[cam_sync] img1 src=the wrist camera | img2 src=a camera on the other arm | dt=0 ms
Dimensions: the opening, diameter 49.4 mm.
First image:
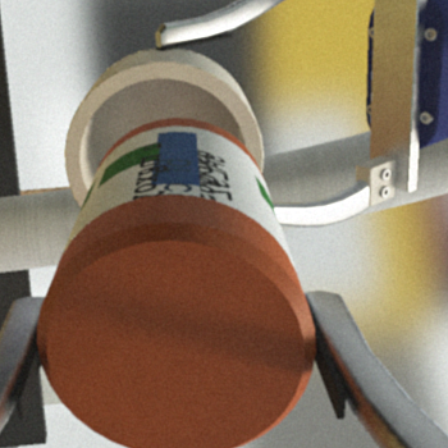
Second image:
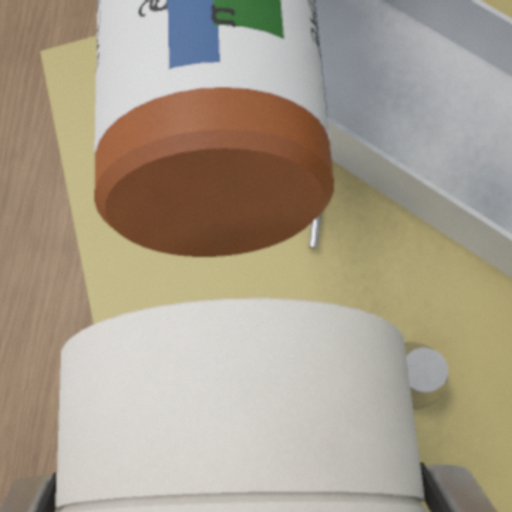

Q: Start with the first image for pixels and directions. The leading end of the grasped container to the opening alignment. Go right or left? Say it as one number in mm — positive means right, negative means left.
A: -5

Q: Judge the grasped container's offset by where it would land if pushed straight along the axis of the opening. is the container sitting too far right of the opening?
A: yes

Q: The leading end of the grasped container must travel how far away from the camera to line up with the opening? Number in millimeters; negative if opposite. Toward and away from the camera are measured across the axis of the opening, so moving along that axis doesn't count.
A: -1

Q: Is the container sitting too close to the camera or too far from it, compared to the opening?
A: Too far
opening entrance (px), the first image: (162, 161)
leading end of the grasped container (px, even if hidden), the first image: (177, 199)
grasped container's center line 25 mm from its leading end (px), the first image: (176, 242)
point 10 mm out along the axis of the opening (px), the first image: (161, 172)
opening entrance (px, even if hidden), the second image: (229, 357)
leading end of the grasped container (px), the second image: (213, 211)
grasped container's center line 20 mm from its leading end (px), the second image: (209, 118)
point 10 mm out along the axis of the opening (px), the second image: (227, 305)
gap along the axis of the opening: 27 mm
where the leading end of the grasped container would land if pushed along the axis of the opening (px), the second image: (218, 350)
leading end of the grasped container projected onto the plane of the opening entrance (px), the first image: (178, 165)

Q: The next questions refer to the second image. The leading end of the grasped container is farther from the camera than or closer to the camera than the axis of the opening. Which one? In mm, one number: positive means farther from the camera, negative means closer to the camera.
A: -5

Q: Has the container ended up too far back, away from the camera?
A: No

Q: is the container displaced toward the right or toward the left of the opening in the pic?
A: toward the left
